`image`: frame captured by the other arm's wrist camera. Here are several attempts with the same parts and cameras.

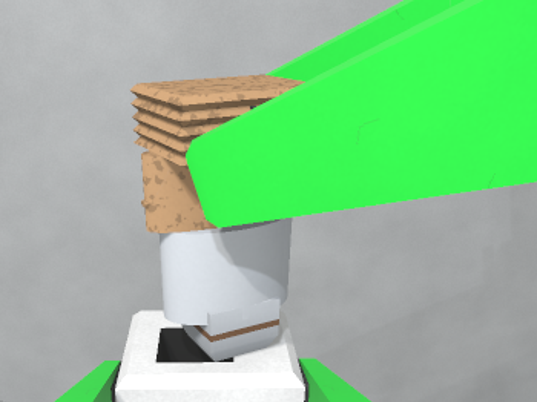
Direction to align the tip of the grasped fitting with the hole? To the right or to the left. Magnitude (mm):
Left, 7.4 mm
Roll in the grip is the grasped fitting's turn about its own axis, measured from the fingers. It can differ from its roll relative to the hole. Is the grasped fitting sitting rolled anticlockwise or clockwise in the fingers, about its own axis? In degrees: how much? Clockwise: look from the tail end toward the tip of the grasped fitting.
Anticlockwise, 26°

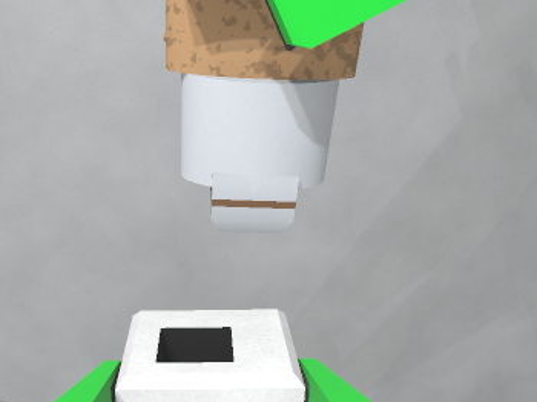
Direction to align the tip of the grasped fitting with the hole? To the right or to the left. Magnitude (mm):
Left, 12.2 mm

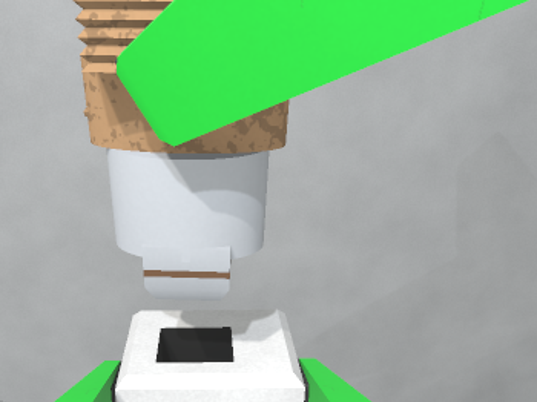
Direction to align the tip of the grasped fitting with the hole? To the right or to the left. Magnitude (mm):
Right, 0.7 mm
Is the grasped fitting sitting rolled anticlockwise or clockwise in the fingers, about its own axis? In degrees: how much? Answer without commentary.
0°

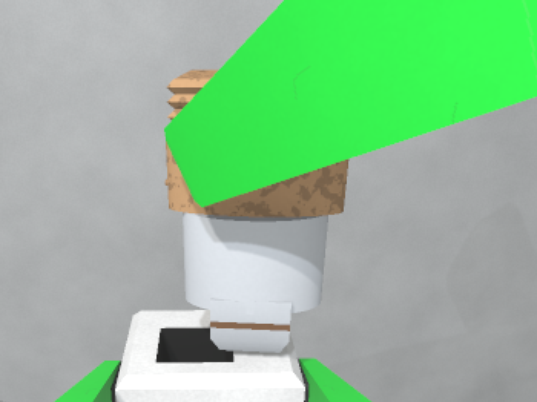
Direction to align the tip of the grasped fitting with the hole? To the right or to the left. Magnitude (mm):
Left, 13.0 mm
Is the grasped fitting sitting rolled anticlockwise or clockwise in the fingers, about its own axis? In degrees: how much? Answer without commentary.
Anticlockwise, 25°
